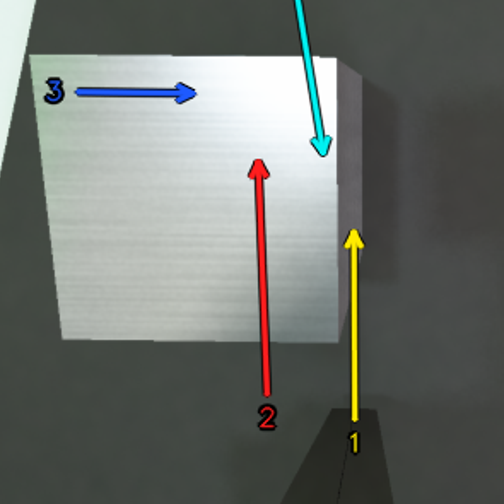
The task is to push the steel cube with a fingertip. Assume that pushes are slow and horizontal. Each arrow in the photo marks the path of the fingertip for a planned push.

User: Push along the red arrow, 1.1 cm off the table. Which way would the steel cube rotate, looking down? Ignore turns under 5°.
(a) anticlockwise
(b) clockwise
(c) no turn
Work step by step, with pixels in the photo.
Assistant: The push goes from (267, 394) to (258, 162).
In the photo, it goes mostly up.
The center of mass is at (242, 181). Projected to the push's height, it's at (258, 173).
The push's line passes through the center of mass.
Pushing up, through the center of mass, slides it with almost no turn.
Answer: c
